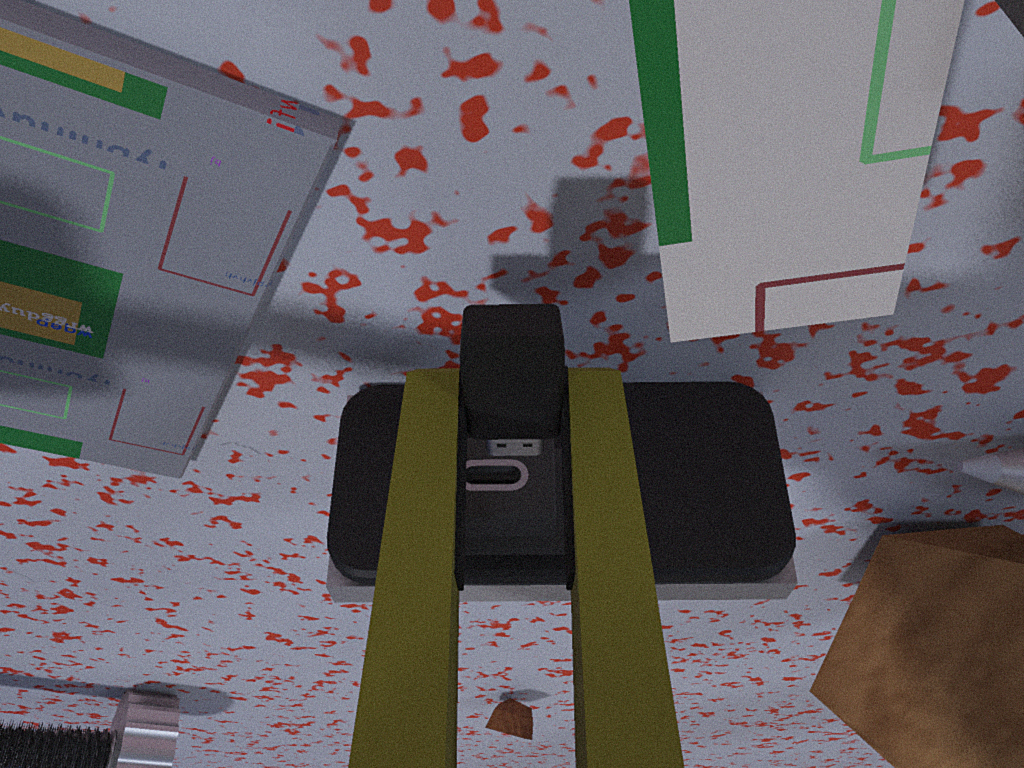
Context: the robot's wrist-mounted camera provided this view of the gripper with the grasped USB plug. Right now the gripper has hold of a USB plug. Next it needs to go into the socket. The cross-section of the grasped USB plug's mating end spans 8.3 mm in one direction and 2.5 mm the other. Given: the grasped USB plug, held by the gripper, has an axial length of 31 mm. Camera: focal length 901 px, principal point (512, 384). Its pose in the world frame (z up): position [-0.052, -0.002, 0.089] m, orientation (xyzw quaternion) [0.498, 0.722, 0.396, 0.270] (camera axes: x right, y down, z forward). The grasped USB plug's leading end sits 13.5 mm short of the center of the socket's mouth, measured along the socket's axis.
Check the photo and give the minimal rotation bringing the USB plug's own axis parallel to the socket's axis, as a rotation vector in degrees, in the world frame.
[0, 0, 0]
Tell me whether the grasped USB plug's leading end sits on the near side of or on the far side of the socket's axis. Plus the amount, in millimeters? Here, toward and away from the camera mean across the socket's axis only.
near side, 2.8 mm
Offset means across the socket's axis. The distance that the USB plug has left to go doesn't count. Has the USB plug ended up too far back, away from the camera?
No
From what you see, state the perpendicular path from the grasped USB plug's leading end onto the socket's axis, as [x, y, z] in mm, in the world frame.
[1.3, -3.3, -2.7]
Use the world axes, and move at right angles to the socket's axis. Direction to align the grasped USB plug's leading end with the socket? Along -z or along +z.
-z
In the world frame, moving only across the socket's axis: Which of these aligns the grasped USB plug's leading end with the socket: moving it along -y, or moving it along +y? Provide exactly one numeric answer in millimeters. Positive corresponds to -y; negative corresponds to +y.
+3.3
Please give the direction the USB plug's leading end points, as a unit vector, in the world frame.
[0.93, 0.37, -0.01]
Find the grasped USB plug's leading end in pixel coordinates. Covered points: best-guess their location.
(514, 448)
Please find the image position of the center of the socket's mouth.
(492, 475)
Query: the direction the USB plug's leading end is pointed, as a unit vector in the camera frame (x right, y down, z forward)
[0.02, 0.53, 0.85]
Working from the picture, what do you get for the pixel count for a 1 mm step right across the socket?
6.4
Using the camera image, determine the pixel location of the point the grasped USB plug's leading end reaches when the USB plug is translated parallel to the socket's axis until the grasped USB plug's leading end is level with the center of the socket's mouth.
(515, 490)
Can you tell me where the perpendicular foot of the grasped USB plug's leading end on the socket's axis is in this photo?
(489, 432)
